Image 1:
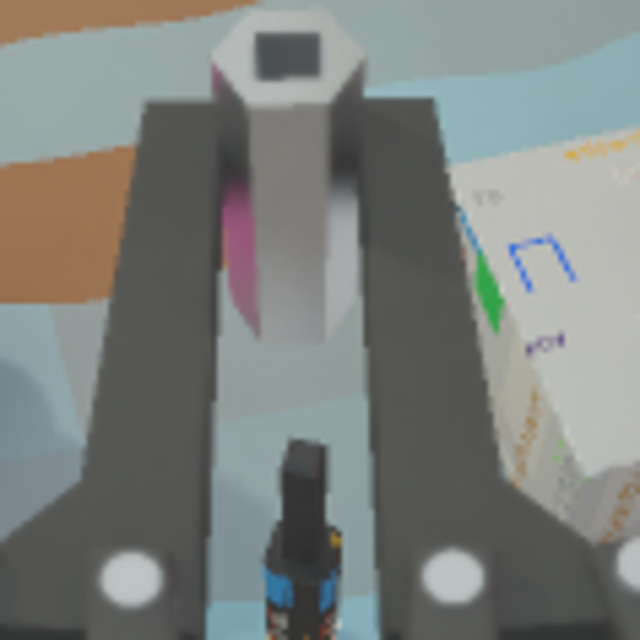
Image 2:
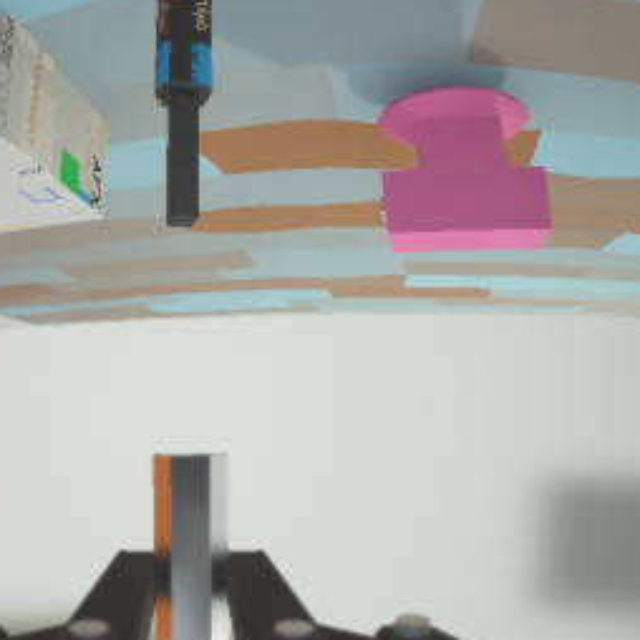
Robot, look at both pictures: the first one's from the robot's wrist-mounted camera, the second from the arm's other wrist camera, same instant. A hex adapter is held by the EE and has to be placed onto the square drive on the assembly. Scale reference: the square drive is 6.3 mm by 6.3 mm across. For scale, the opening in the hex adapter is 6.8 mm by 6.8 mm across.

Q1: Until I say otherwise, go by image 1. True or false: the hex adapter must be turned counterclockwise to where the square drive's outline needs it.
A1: False
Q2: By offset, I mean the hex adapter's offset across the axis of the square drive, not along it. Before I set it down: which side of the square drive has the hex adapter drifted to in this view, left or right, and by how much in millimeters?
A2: Left, 1.7 millimeters
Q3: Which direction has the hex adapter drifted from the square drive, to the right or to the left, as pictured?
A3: It has drifted to the left.
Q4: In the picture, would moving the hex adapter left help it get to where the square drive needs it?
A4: No
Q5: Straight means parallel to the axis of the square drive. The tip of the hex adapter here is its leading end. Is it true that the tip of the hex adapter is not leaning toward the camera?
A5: Yes
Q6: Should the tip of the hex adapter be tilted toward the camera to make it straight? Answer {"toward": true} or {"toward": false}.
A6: {"toward": true}
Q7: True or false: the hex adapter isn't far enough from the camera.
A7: True
